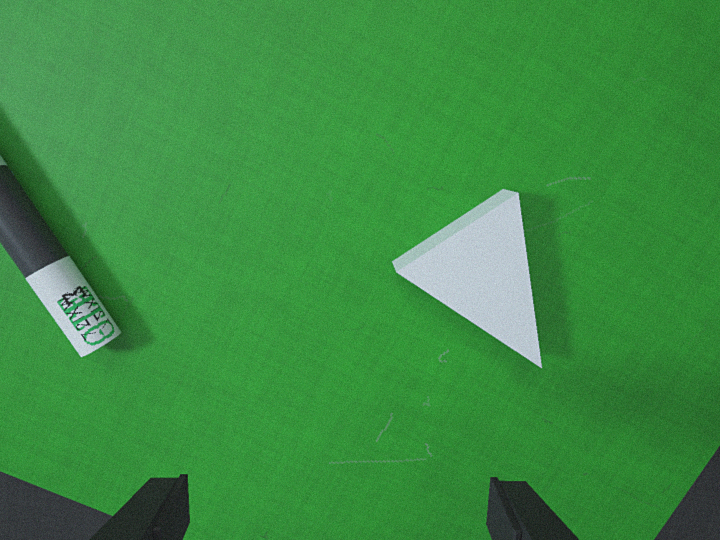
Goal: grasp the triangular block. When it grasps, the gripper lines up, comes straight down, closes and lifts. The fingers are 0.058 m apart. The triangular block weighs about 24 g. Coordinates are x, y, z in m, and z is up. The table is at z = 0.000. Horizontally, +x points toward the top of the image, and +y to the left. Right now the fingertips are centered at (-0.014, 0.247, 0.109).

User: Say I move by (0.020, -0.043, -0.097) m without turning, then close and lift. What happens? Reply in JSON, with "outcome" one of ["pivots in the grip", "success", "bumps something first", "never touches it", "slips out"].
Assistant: {"outcome": "success"}

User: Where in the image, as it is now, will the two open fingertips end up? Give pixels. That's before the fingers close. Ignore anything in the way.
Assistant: (382, 278) and (541, 281)
